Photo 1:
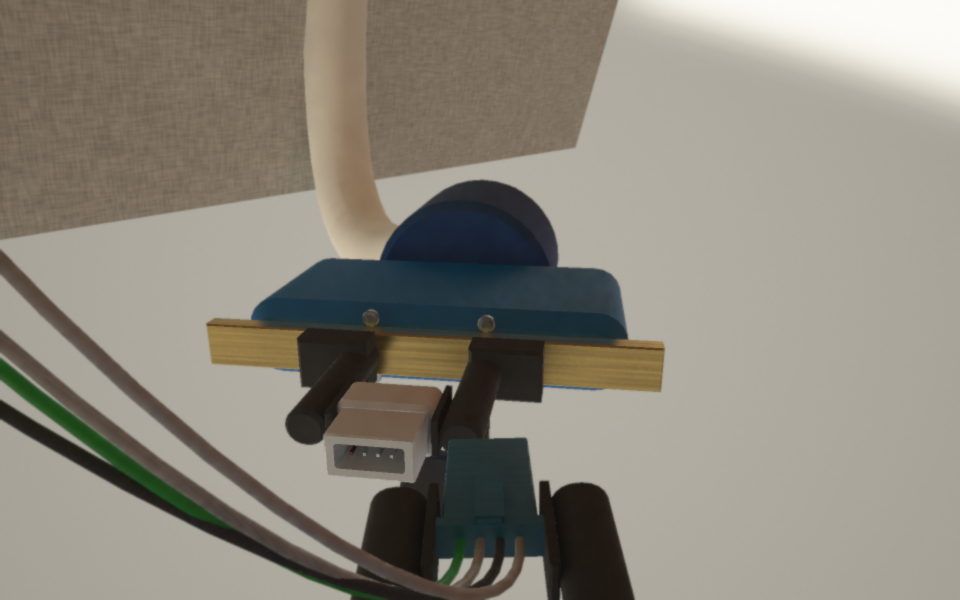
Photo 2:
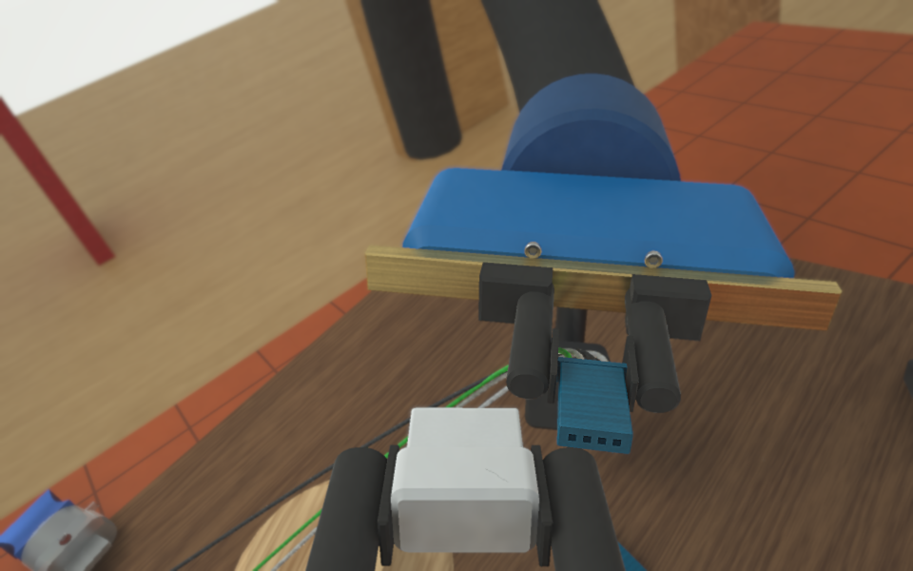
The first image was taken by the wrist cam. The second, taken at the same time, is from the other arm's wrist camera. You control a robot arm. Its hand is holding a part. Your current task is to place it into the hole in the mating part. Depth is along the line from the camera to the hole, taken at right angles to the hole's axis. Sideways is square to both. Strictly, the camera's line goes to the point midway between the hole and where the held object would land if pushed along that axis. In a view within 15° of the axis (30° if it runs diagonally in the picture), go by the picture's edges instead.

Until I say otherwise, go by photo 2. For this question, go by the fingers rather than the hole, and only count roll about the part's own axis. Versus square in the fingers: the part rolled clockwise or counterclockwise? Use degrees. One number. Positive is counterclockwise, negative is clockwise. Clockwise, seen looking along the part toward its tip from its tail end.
0
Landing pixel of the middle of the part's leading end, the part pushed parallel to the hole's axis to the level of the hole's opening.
(602, 467)
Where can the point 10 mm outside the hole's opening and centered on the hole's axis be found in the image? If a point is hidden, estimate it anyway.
(465, 398)
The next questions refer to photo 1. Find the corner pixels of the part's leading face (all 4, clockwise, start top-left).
(448, 438), (527, 436), (527, 462), (449, 464)
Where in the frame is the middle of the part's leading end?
(488, 450)
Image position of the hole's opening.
(369, 458)
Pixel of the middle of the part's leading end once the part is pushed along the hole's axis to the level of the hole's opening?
(493, 429)
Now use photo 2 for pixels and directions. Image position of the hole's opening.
(465, 429)
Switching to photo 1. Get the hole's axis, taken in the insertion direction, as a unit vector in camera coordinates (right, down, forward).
[0.15, -0.31, 0.94]
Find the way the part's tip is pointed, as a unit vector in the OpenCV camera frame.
[0.00, -0.29, 0.96]
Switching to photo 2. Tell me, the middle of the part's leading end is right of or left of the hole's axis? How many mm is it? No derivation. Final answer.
right, 25 mm
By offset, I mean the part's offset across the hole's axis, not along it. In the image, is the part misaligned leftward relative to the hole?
No
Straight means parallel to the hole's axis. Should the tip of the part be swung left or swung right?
It should be swung right.
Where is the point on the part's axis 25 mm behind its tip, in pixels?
(590, 376)
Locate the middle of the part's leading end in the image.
(594, 440)
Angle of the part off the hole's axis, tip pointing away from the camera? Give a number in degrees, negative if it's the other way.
-3
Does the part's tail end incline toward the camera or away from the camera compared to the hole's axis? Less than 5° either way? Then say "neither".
neither
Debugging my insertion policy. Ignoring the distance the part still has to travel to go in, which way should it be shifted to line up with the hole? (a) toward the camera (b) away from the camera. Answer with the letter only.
a
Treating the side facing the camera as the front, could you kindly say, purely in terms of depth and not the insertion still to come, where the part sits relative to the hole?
Behind it
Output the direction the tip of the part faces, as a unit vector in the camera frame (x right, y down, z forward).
[-0.16, 0.40, -0.90]
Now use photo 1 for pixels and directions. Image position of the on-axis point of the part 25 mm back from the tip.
(490, 530)
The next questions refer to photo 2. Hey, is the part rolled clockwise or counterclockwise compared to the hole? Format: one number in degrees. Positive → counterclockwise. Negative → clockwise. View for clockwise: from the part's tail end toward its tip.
2
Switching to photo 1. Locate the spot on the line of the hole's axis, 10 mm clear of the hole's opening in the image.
(353, 485)
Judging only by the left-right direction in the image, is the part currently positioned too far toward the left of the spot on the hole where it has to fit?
No
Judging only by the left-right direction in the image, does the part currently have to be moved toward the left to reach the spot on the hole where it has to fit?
Yes
